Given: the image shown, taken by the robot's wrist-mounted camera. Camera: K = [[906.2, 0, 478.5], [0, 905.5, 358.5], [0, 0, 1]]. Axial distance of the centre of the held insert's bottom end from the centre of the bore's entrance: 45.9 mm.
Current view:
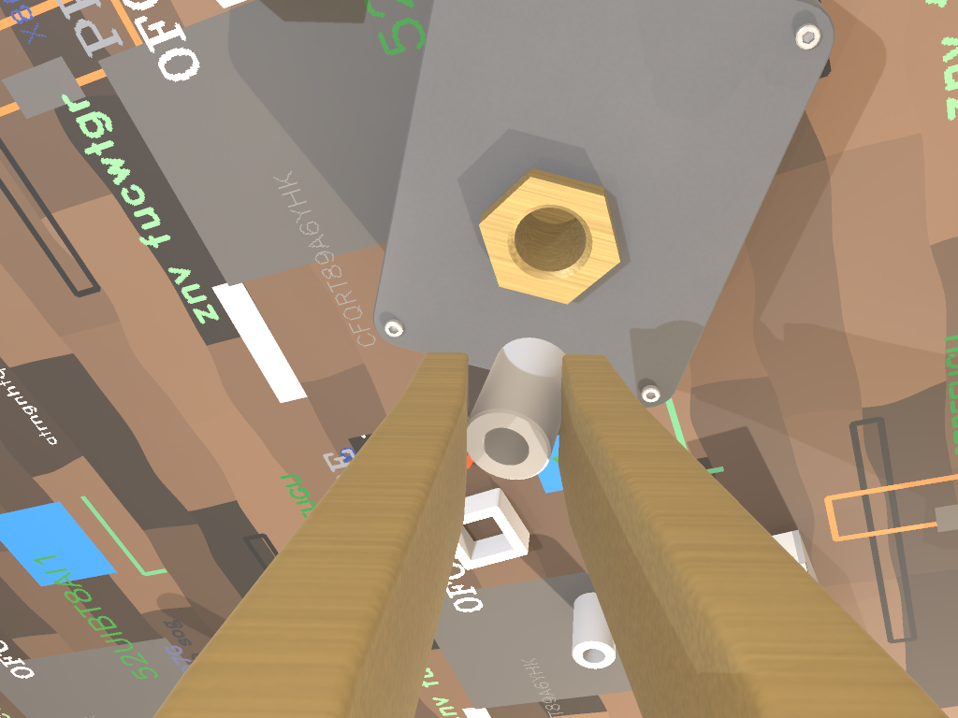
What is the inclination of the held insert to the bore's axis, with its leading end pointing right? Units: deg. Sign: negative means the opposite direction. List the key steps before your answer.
Leading end at (534, 372)
10 mm back along its center line: (520, 407)
If it were straight, that would be at (530, 408)
The difference has a component of 9.5 px left
At about 6.31 px/mm, that's 9.5 / 6.31 = 1.5 mm
Its back end leans asin(1.5 / 10) = 9° that way, so its leading end points right
Answer: 9
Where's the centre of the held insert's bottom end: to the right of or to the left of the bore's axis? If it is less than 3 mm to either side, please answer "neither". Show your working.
Leading end at (534, 372), bore at (549, 243)
Gap along the axis ≈ 45.9 mm
Pushed straight in, it lands at (548, 243)
Its miss has a component of 1.0 px left
Scale that way ≈ 4.8 px/mm
Offset = 1.0 / 4.8 = 0.2 mm
Answer: neither
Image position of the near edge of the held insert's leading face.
(537, 338)
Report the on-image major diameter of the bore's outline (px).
72
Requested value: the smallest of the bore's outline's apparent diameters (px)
64
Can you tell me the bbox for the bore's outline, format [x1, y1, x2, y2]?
[514, 210, 585, 274]
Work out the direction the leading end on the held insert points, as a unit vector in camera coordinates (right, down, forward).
[0.26, -0.56, 0.79]
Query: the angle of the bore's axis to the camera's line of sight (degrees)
28
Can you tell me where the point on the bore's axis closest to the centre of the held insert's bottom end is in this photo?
(535, 372)
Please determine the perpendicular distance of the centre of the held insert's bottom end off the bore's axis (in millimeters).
0.2
